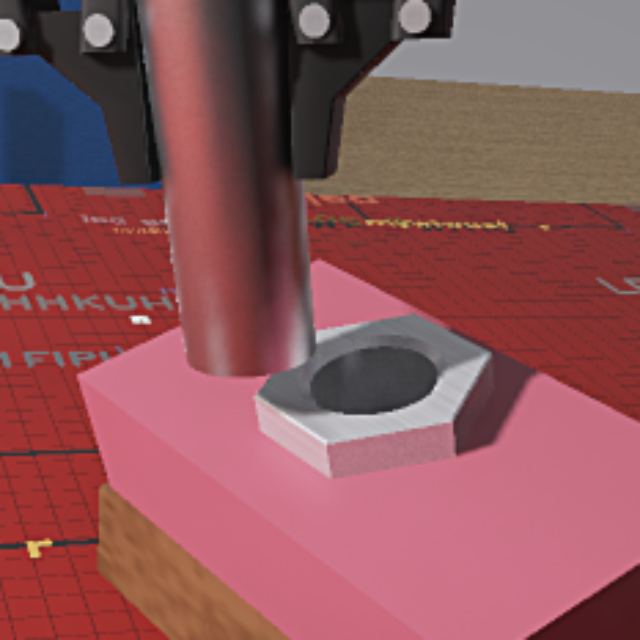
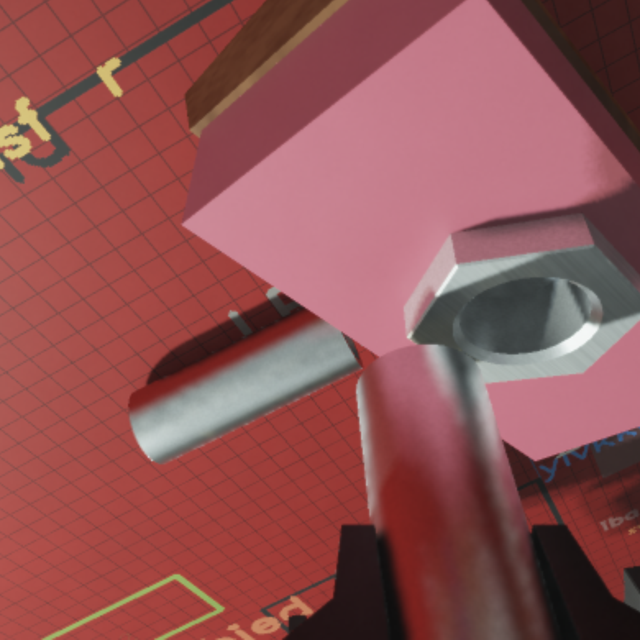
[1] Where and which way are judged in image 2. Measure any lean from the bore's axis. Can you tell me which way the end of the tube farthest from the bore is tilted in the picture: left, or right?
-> Right

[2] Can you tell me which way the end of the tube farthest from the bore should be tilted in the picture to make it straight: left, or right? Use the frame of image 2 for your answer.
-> Left

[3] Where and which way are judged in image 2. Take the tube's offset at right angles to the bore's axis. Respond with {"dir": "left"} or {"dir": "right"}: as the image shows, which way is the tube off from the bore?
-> {"dir": "left"}

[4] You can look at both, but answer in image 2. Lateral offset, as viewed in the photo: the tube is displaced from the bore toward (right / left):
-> Left

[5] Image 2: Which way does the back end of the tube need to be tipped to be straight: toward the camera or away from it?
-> The back end needs to be tipped away from the camera.

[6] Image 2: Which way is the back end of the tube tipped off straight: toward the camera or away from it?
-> The back end is tipped toward the camera.

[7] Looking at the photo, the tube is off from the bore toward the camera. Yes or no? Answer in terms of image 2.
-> No

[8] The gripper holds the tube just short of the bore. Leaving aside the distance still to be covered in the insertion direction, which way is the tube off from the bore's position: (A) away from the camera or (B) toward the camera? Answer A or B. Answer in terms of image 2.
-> A

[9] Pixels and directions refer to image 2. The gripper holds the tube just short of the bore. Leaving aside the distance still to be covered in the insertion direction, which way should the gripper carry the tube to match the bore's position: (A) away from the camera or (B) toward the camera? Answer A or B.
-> B
